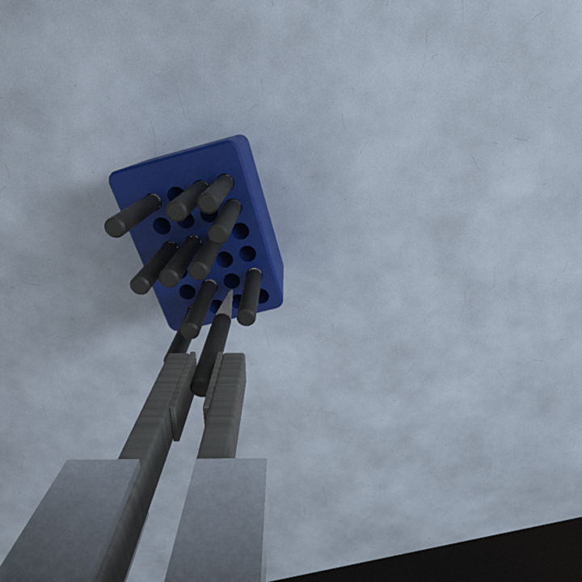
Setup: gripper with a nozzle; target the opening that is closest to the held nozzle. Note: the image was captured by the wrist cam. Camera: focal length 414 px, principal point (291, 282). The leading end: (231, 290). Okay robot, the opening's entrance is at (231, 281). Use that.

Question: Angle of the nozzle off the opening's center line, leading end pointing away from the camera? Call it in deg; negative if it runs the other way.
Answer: 0.0

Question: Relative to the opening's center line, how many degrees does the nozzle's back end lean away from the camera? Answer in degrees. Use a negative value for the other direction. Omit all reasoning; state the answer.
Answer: 0.0

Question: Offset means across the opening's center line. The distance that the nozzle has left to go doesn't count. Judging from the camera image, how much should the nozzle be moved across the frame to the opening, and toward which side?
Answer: 1 mm toward the left

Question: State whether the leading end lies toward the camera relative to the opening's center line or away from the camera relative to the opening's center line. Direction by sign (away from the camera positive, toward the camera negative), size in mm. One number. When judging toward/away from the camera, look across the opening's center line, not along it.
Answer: 3

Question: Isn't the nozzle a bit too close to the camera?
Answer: No

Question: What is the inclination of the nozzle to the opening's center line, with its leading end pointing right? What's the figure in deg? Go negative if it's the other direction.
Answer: 0.0
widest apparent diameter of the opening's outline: 17 px
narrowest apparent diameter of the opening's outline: 15 px
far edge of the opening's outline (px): (229, 288)
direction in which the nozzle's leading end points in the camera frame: [-0.01, -0.38, 0.92]
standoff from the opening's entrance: 7 mm
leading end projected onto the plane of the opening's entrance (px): (232, 286)
